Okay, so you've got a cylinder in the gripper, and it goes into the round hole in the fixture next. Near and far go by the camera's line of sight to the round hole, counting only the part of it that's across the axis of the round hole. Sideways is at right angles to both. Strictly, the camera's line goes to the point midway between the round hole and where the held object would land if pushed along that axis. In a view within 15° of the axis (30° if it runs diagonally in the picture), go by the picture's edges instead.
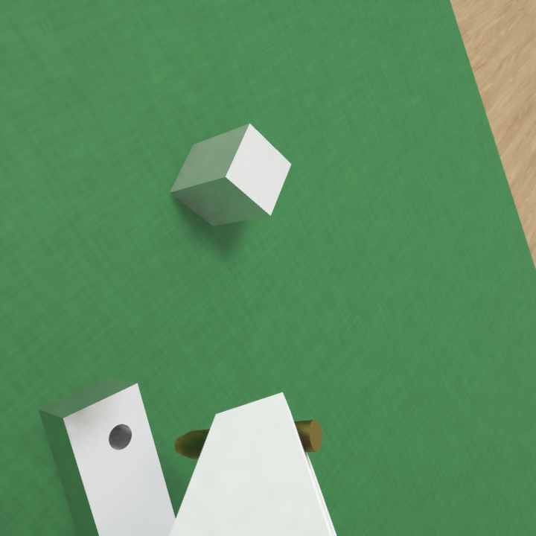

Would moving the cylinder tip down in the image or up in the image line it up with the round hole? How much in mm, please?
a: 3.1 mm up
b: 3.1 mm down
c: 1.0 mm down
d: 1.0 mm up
b
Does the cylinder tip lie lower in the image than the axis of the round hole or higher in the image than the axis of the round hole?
higher
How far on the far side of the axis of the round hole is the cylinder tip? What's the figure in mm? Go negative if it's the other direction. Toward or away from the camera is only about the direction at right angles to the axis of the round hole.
2.4
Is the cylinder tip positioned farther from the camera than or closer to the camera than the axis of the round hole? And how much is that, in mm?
2.4 mm farther
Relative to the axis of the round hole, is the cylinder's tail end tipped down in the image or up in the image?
up
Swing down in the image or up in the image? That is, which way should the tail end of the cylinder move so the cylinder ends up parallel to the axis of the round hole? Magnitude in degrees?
17 degrees down
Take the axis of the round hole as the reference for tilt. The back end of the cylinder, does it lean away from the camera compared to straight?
Yes
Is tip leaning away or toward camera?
toward
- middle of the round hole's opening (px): (120, 437)
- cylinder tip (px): (179, 445)
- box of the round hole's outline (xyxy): [108, 424, 131, 449]
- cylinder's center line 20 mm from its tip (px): (241, 441)
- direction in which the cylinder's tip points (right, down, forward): [-0.87, 0.20, 0.45]
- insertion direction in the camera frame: [-0.68, 0.04, 0.73]
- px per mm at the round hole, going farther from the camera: 2.8
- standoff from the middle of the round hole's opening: 27.5 mm
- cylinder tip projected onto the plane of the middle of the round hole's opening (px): (130, 429)
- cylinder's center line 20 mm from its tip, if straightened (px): (224, 460)
